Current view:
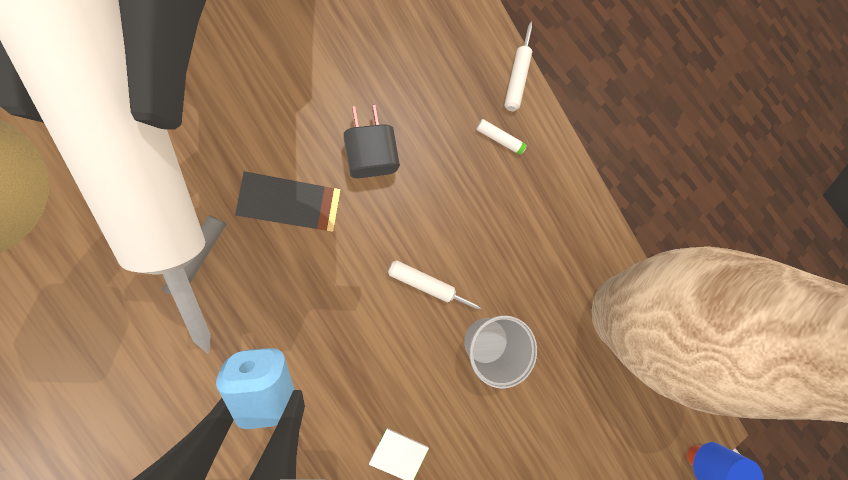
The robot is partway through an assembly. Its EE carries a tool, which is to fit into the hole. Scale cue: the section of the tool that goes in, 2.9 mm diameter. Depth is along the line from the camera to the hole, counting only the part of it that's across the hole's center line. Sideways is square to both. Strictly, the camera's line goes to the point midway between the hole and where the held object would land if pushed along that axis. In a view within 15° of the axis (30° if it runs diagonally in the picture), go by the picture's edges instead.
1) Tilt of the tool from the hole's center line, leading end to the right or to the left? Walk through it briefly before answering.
Leading end at (208, 352)
50 mm back along its center line: (83, 64)
If it were straight, that would be at (62, 64)
The difference has a component of 20.7 px to the right
At about 11.5 px/mm, that's 20.7 / 11.5 = 1.8 mm
Its rear end leans asin(1.8 / 50) = 2° that way, so its leading end points to the left
=> left
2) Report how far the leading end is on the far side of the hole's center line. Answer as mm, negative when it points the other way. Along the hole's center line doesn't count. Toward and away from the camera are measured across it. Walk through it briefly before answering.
Leading end at (208, 352), hole at (247, 366)
Gap along the axis ≈ 14.0 mm
Pushed straight in, it lands at (229, 394)
Its miss has a component of 16.5 px nearer to the camera
Scale that way ≈ 3.4 px/mm
Offset = 16.5 / 3.4 = 4.9 mm
=> -4.9
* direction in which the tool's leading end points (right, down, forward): [-0.06, 0.83, 0.56]
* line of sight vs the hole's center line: 42°
